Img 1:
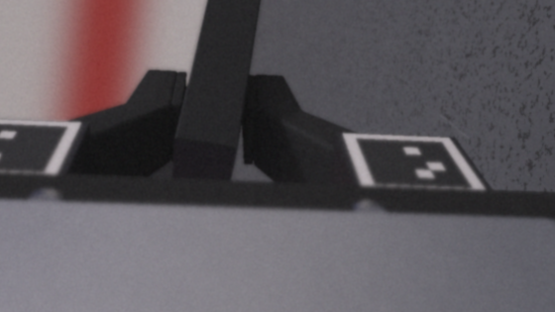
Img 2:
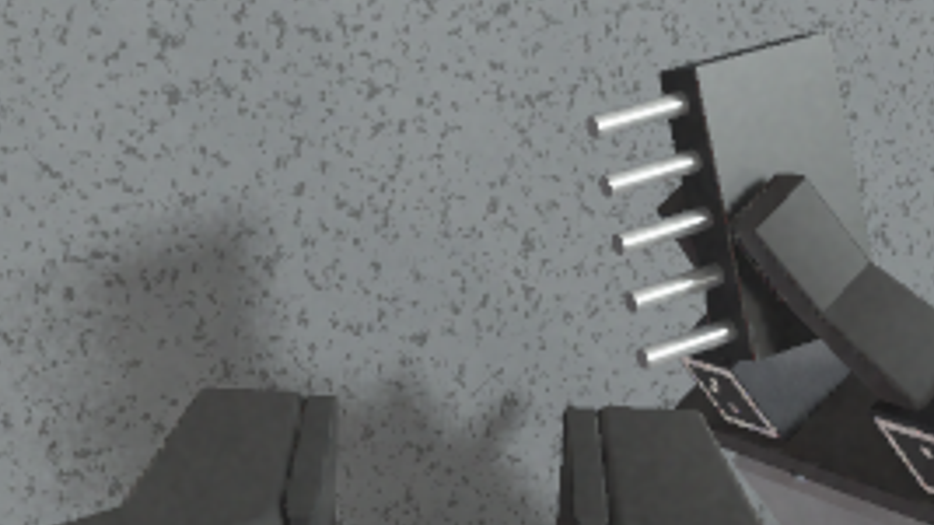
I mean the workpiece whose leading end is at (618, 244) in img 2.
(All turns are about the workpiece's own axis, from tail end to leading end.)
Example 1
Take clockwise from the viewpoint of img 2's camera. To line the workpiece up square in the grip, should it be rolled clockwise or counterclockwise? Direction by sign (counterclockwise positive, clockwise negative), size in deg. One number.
-7
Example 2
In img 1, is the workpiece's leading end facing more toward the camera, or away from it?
Away
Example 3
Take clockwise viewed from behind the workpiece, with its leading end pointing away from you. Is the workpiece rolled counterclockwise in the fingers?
No
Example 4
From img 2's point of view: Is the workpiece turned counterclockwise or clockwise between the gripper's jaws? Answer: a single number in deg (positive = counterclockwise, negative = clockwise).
+7
